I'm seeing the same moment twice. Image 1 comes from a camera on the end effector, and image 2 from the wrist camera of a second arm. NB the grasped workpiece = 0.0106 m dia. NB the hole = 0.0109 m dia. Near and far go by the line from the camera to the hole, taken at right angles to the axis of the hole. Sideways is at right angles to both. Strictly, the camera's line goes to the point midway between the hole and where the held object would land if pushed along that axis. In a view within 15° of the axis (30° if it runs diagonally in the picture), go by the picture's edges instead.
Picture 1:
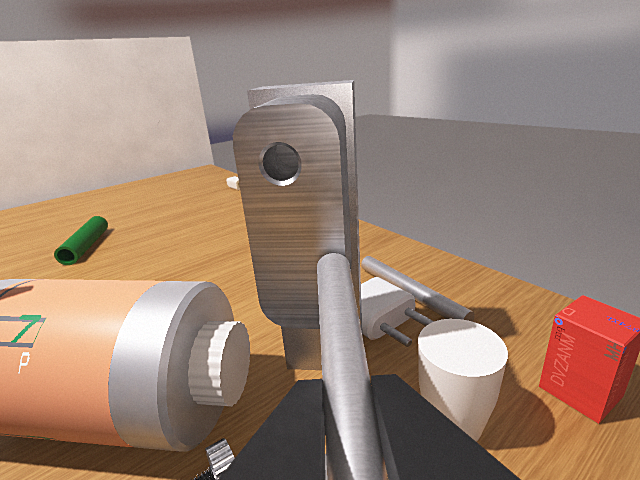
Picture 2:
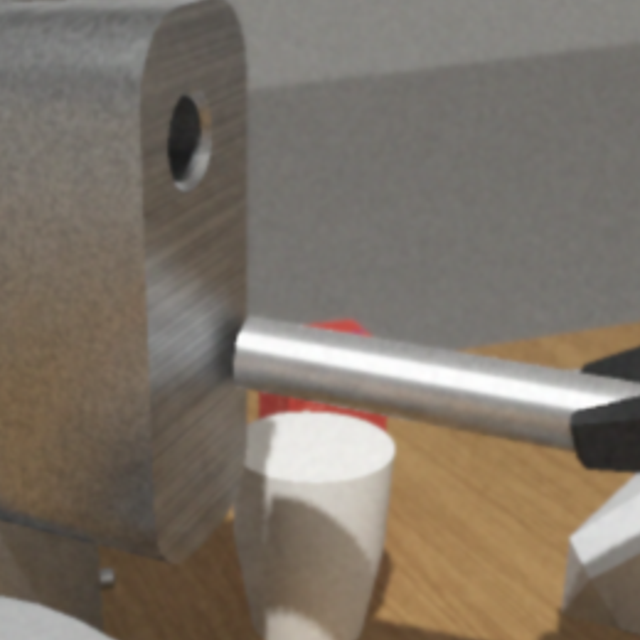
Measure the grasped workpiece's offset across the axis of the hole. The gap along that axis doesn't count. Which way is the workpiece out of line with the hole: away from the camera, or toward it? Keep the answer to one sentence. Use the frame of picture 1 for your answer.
It is out of line away from the camera.
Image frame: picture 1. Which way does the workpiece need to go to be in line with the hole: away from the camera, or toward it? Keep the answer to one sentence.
It needs to go toward the camera.
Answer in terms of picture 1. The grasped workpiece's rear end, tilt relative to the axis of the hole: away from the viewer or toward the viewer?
away
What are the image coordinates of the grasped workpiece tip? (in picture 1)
(333, 266)
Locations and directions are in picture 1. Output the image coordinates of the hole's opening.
(279, 164)
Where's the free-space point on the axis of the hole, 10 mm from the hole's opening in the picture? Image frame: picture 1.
(271, 173)
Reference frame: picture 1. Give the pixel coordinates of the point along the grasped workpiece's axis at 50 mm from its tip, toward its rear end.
(349, 406)
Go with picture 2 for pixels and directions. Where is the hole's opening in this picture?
(190, 139)
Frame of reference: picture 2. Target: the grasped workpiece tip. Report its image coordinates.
(243, 351)
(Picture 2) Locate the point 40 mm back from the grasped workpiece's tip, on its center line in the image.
(534, 405)
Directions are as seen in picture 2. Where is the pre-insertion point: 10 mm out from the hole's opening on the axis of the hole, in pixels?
(264, 142)
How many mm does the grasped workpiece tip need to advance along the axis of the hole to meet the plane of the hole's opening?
1 mm
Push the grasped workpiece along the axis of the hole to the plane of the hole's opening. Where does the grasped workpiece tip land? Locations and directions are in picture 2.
(236, 350)
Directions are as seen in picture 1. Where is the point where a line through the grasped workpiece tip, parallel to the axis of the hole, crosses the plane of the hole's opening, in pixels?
(333, 265)
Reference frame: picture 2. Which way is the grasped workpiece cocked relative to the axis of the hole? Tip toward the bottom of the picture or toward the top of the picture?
up
